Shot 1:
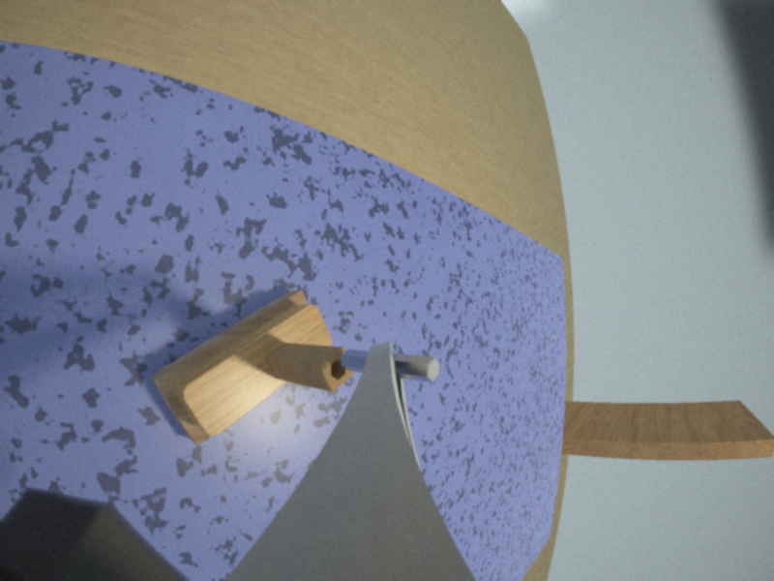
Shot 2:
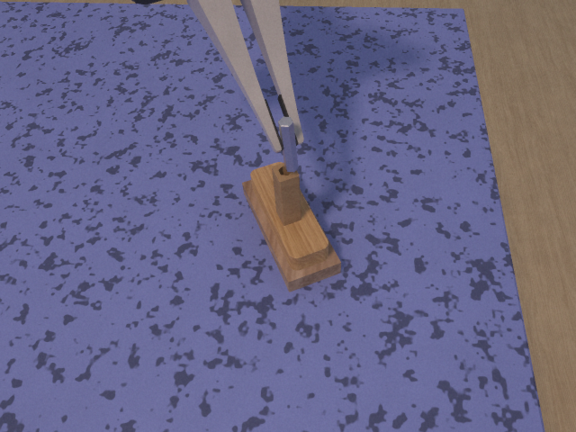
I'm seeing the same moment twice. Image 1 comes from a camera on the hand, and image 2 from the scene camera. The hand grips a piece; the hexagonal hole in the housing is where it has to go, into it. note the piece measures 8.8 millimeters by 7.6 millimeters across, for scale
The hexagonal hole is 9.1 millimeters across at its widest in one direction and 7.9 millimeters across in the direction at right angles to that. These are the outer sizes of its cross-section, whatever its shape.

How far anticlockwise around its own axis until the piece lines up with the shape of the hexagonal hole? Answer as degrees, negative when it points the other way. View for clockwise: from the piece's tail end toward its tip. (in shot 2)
1
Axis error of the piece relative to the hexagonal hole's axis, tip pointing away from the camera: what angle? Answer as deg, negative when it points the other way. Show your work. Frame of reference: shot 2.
If it were straight, the piece would be seen about 44° from end-on
It's seen about 40° from end-on
Its tail end leans 44 - 40 = 4° nearer to the camera, so its tip points further from the camera
Answer: 4
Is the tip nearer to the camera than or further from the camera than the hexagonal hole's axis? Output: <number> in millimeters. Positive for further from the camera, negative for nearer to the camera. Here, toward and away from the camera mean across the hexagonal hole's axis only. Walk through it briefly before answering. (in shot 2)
Shot 2: tip at (291, 167), hexagonal hole at (285, 170)
Shot 1: tip at (347, 359), hexagonal hole at (338, 369)
Let g be the gap along the axis, d the offset away from shot 2's camera, and s the offset to the right in shot 2
s ≈ 4.1 mm
In shot 2 it looks 1.6 mm out along the axis: 0.69 g + 0.72 d - 0.01 s = 1.6
In shot 1 it looks 3.1 mm out along the axis: 0.66 g - 0.7 d - 0.27 s = 3.1
Solving: g = 4.4 mm, d = -1.9 mm
Answer: -1.9
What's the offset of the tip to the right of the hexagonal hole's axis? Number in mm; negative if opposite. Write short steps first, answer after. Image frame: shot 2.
Tip at (291, 167), hexagonal hole at (285, 170)
Gap along the axis ≈ 4.3 mm
Pushed straight in, it lands at (291, 172)
Its miss has a component of 6.4 px to the right
Scale that way ≈ 1.58 px/mm
Offset = 6.4 / 1.58 = 4.1 mm
Answer: 4.1
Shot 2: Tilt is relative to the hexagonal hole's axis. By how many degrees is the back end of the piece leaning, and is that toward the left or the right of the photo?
2°, toward the left.
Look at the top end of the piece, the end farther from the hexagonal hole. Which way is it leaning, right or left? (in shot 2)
Left
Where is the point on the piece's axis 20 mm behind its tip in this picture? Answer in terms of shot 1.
(386, 364)
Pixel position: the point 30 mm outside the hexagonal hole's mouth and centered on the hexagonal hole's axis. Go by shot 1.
(393, 376)
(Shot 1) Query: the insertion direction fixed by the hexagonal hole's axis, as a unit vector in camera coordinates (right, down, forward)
[-0.75, 0.07, 0.66]
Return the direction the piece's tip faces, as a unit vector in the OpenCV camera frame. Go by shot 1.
[-0.79, 0.03, 0.61]
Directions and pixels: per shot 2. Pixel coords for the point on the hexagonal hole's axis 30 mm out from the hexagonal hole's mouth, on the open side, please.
(282, 135)
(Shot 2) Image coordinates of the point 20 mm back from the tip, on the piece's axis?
(288, 145)
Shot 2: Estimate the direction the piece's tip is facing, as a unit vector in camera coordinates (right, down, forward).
[0.09, 0.56, 0.82]
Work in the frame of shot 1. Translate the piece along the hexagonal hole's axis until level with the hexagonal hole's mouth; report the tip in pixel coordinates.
(340, 358)
